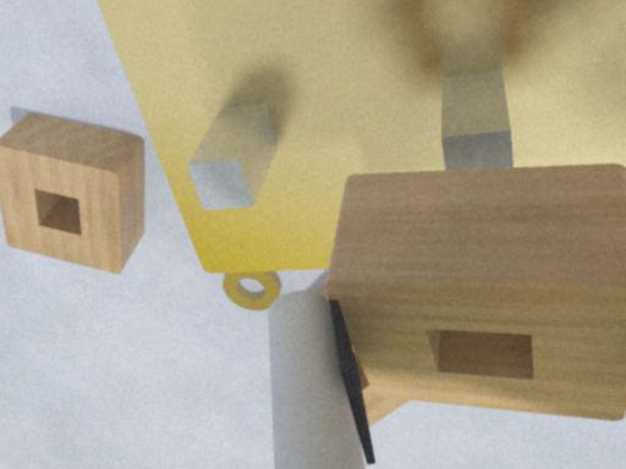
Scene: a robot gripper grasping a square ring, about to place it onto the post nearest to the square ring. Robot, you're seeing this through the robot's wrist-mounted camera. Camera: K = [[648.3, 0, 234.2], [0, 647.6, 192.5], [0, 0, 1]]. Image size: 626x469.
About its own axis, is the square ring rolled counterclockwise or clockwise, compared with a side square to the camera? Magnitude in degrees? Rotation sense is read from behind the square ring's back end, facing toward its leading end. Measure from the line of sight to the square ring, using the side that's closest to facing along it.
5° counterclockwise
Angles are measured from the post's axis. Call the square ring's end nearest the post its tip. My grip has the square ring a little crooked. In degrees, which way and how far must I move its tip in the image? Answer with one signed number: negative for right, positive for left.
4°
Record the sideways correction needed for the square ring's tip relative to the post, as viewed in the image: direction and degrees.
Left, 4°
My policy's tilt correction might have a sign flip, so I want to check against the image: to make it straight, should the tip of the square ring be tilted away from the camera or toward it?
The tip should be tilted away from the camera.
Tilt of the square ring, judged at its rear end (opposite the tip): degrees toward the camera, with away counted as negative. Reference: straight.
-15°
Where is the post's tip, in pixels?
[478, 161]
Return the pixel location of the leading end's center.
[483, 245]
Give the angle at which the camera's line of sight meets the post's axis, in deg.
32
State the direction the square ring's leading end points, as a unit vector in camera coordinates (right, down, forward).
[0.25, -0.77, 0.59]
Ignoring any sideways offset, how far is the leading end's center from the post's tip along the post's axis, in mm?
28.2 mm
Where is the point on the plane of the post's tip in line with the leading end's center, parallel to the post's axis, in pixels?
[478, 161]
